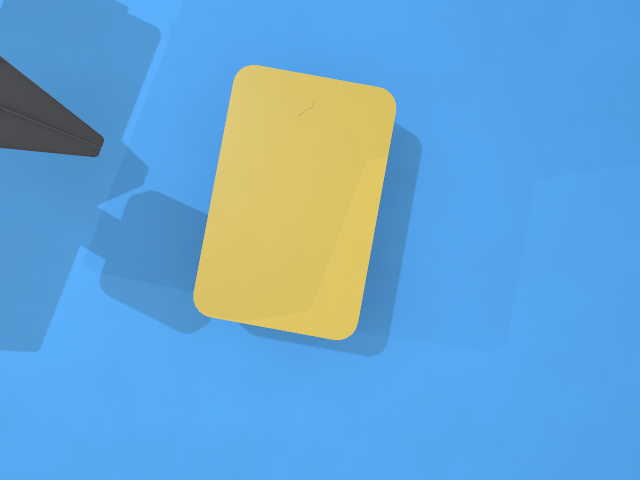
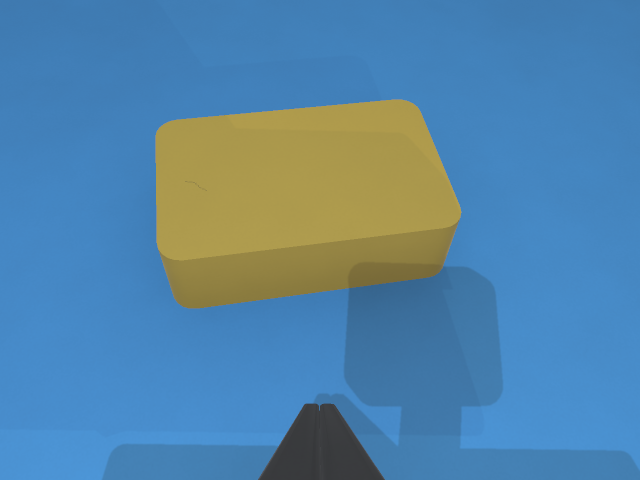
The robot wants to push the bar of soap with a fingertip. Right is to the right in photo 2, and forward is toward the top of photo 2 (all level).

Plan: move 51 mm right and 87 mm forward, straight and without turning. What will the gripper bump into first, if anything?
The bar of soap

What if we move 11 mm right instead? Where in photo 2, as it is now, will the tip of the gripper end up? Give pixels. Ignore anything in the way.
[364, 413]

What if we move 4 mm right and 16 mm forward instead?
[334, 354]

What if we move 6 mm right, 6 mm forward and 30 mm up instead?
[350, 337]
